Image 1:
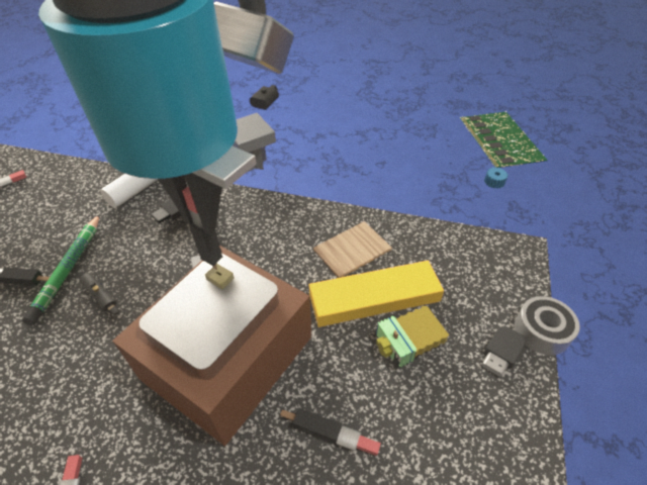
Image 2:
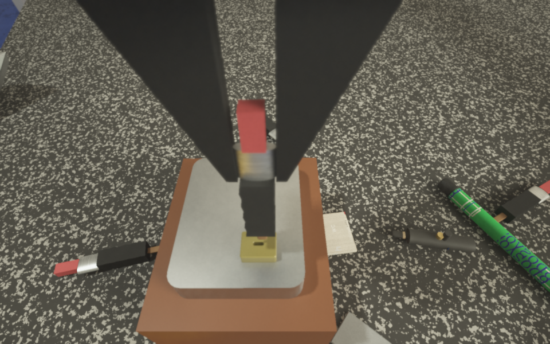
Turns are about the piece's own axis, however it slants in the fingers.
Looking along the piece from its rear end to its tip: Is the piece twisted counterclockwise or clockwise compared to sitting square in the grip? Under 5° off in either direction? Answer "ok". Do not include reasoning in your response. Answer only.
ok
